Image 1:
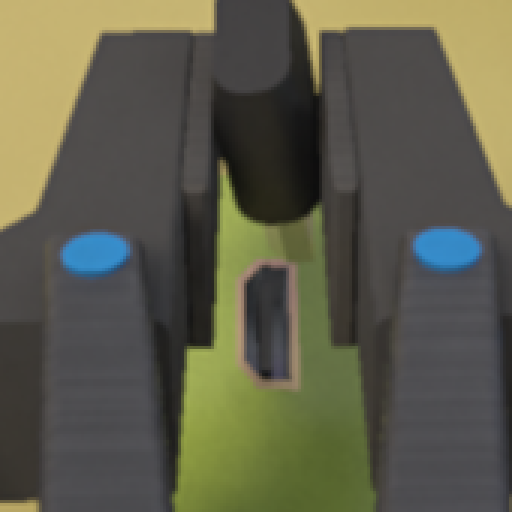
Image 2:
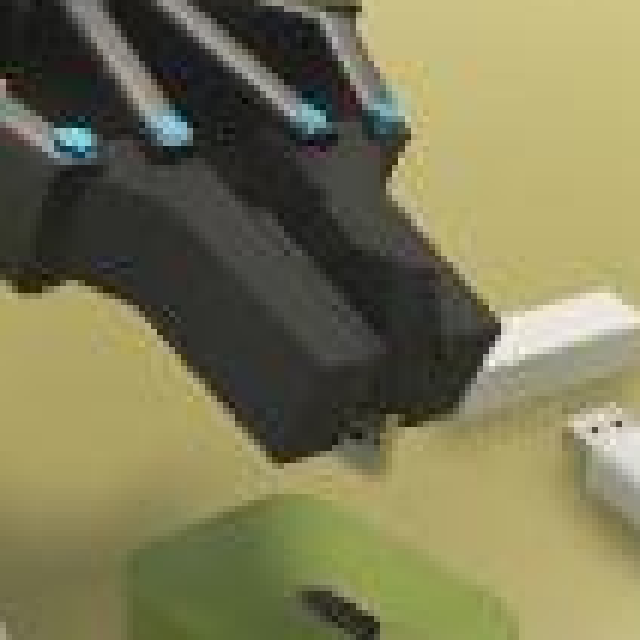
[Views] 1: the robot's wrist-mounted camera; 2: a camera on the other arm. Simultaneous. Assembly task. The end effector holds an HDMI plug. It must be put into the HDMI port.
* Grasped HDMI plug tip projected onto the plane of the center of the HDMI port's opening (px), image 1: [275, 322]
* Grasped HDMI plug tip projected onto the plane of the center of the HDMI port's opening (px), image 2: [337, 614]
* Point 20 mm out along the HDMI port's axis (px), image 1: [279, 224]
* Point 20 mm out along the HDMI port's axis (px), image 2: [350, 482]
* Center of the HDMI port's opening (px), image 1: [267, 321]
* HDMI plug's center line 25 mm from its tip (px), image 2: [387, 267]
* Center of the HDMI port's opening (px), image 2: [342, 612]
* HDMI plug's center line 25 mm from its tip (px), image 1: [254, 47]
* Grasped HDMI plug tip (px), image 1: [290, 204]
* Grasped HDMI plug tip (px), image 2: [346, 457]
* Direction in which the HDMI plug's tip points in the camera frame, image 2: [-0.25, 0.91, 0.33]

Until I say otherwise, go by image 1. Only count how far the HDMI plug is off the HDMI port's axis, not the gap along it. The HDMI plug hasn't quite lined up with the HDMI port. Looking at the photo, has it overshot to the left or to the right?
It has overshot to the right.

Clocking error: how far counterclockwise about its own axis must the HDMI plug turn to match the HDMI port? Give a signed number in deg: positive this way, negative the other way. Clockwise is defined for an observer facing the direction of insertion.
0

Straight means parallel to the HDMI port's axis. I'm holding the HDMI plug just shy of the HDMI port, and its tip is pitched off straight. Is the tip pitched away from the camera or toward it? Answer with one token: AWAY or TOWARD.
AWAY

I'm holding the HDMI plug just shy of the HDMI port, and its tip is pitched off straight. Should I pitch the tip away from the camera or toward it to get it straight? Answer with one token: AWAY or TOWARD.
TOWARD

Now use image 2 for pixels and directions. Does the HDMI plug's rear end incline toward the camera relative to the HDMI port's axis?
No

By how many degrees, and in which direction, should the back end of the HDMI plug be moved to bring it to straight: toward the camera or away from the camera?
8°, toward the camera
